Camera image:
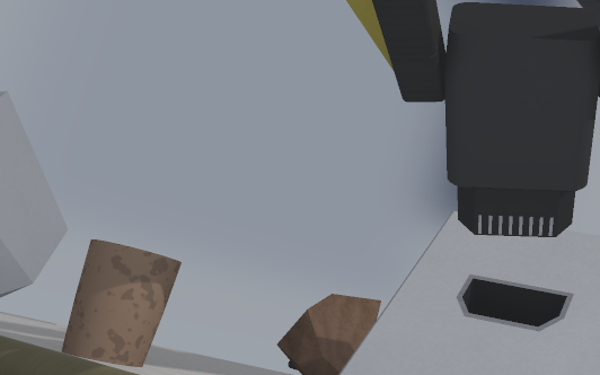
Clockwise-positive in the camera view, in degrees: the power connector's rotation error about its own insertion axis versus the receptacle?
-18°

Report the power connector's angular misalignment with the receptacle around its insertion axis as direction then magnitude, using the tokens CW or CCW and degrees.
CCW 18

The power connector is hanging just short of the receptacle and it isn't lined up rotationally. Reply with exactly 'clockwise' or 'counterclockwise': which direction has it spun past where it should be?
counterclockwise

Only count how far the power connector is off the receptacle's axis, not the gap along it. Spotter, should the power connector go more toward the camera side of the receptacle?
No

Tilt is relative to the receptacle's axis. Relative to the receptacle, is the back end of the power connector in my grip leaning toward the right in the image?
Yes

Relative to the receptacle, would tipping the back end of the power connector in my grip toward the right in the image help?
No

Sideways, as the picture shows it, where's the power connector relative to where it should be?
Too far right

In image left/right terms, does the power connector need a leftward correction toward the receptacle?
Yes

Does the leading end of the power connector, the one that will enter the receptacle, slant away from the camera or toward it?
away

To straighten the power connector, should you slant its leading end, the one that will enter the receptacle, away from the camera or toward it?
toward
